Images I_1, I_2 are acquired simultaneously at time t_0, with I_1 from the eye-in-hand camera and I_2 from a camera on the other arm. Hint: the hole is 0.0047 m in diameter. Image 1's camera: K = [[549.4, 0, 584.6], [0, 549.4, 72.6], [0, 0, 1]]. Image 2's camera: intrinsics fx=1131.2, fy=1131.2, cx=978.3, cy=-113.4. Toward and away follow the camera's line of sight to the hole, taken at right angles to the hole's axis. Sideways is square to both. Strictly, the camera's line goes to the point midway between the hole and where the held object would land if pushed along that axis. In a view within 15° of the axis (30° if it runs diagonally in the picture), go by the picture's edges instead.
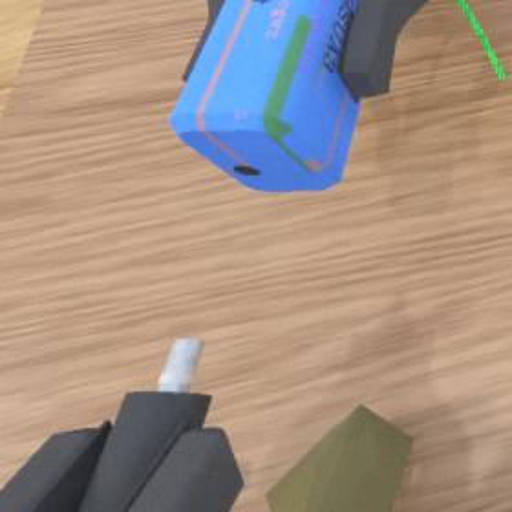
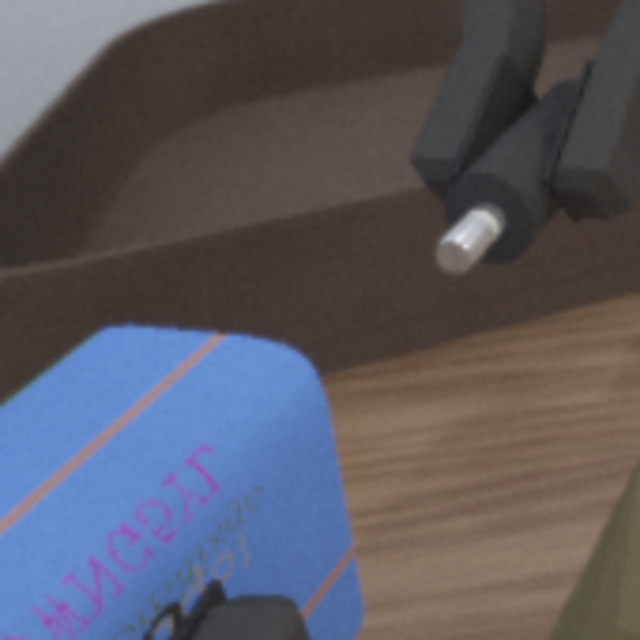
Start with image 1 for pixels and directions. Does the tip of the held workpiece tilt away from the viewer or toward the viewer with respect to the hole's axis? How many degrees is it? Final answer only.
away, 1°

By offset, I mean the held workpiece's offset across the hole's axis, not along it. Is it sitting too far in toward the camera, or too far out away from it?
Too far in toward the camera

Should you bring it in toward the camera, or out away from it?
Out away from it

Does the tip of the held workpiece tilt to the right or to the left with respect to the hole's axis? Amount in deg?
0°

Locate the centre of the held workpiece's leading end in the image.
[190, 340]

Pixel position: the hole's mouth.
[246, 171]

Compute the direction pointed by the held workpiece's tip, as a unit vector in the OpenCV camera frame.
[-0.01, -0.82, 0.57]

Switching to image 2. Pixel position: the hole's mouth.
[293, 508]

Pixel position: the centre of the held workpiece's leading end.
[453, 257]

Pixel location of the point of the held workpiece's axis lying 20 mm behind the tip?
[540, 161]

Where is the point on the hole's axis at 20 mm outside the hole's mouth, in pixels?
[432, 348]

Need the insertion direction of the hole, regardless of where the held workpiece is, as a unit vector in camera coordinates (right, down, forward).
[-0.11, 0.27, -0.96]

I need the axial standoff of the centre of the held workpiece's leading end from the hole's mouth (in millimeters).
30 mm

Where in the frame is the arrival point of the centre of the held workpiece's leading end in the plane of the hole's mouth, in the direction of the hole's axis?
[251, 471]

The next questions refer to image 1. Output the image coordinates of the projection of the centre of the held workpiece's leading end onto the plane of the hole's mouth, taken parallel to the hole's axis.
[254, 163]
